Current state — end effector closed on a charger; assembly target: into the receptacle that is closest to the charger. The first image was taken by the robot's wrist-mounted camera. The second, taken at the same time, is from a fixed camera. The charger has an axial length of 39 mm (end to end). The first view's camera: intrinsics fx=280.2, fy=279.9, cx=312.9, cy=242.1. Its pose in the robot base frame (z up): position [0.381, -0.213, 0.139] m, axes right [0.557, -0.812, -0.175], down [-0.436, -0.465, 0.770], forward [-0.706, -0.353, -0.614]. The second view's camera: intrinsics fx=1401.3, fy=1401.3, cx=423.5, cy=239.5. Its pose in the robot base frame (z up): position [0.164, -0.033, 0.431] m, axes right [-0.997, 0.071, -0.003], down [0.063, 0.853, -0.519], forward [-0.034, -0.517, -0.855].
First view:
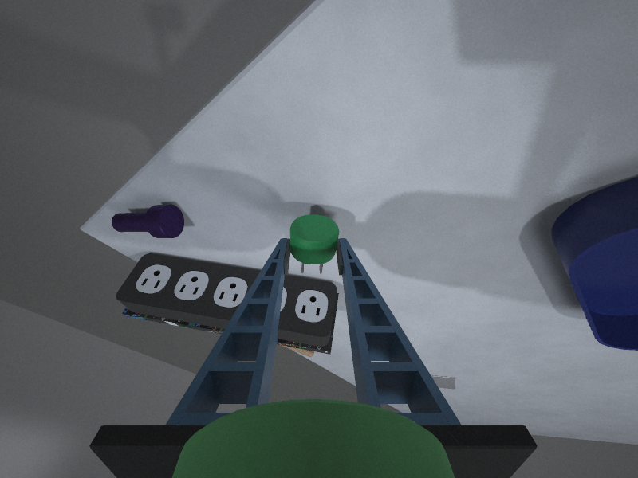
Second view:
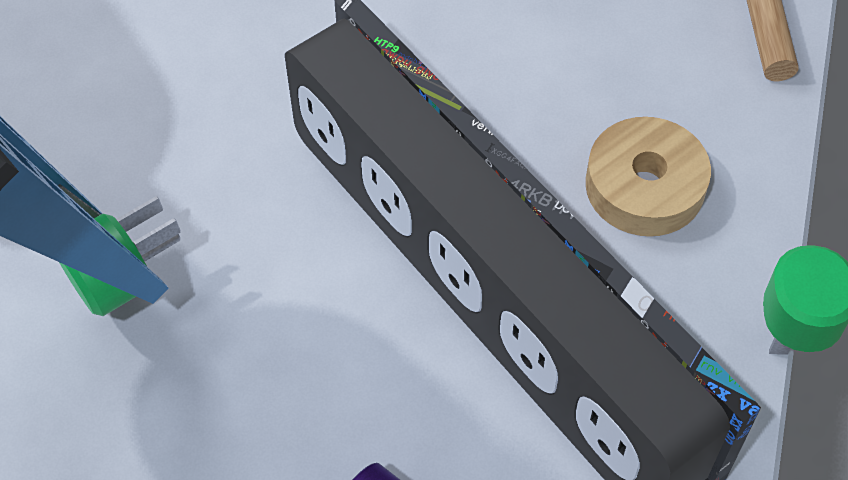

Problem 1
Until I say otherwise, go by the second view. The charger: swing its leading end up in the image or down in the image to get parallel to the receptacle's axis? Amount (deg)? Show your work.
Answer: Leading end at (173, 223)
30 mm back along its center line: (95, 268)
If it were straight, that would be at (96, 270)
The difference has a component of 1.9 px up in the image
At about 3.02 px/mm, that's 1.9 / 3.02 = 0.6 mm
Its back end leans asin(0.6 / 30) = 1° that way, so its leading end points down in the image
So: Up, 1°
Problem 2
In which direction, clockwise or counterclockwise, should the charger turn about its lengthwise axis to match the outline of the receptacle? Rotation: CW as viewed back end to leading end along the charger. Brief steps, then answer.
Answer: Across its leading end, its midline runs from (163, 211) to (183, 235)
Matched to the receptacle, that would run from (162, 208) to (183, 237)
So it's rolled about 10° counterclockwise
So: Clockwise
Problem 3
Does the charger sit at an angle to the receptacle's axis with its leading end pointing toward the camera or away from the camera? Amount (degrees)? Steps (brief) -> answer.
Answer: If it were straight, the charger would be seen about 80° from end-on
It's seen about 82° from end-on
Its back end leans 82 - 80 = 2° away from the camera, so its leading end points toward the camera
So: Toward, 2°
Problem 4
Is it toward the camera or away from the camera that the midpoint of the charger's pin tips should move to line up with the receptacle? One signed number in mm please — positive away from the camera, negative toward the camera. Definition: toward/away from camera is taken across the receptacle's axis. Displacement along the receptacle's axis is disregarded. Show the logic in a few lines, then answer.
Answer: The second view: leading end at (173, 223), receptacle at (321, 126)
The first view: leading end at (311, 263), receptacle at (311, 305)
Let g be the gap along the axis, d the offset away from the second view's camera, and s the offset downward in the second view
s ≈ 1.7 mm
In the second view it looks 60.1 mm out along the axis: 0.95 g + 0.3 d = 60.1
In the first view it looks -0.8 mm across the axis (right is positive): 0.66 d - 0.75 s = -0.8
Solving: g = 63.0 mm, d = 0.7 mm
So: -0.7
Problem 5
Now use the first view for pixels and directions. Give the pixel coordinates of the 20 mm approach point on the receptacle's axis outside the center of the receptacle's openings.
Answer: (312, 294)
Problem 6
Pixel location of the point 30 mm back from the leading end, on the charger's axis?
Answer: (314, 236)
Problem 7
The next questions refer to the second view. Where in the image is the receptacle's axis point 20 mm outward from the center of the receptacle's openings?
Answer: (274, 154)
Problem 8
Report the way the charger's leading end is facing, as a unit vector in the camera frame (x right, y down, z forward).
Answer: [0.81, -0.51, 0.28]
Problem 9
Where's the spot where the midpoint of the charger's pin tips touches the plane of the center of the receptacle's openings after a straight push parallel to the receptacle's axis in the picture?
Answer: (323, 130)
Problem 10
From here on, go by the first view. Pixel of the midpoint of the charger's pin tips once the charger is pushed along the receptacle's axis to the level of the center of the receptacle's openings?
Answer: (311, 303)
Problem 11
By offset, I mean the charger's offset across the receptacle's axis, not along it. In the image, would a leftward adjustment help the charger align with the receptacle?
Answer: No
